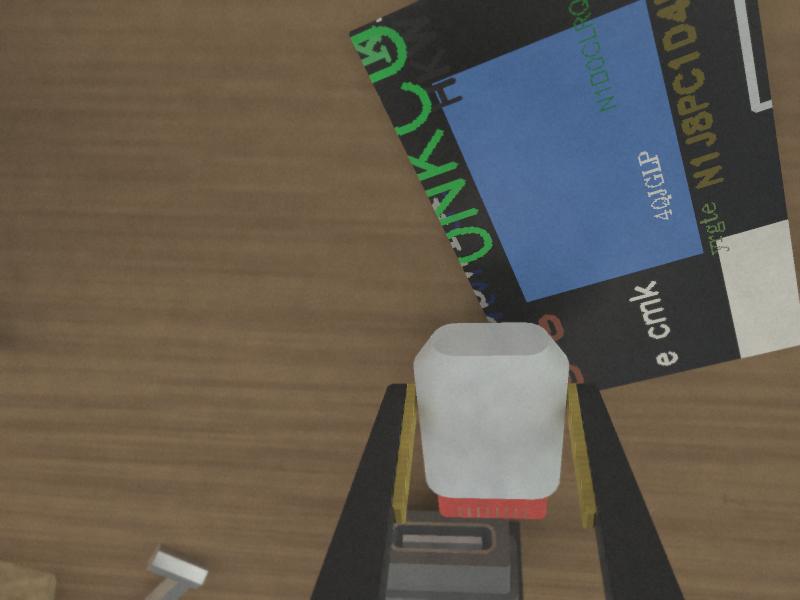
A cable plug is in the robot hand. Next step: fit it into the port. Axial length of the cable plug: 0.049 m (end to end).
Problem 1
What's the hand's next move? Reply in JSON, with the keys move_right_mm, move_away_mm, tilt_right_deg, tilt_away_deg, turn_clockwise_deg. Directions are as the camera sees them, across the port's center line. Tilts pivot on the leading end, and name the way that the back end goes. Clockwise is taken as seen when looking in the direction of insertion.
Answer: {"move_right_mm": -11.6, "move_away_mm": 1.4, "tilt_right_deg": 0, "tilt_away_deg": 0, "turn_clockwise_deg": 0}
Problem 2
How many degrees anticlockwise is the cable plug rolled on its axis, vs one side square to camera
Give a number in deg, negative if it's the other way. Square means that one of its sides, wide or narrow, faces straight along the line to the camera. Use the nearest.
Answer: 0.0
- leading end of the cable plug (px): (492, 507)
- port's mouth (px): (441, 537)
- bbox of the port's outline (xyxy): [392, 524, 492, 550]
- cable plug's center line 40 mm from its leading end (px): (490, 376)
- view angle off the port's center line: 32.1 degrees
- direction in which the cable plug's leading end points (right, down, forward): [0.09, 0.77, 0.63]
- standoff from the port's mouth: 13.1 mm
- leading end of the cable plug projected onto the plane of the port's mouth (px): (492, 541)
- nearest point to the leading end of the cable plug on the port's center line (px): (438, 503)
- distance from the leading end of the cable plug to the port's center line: 11.7 mm
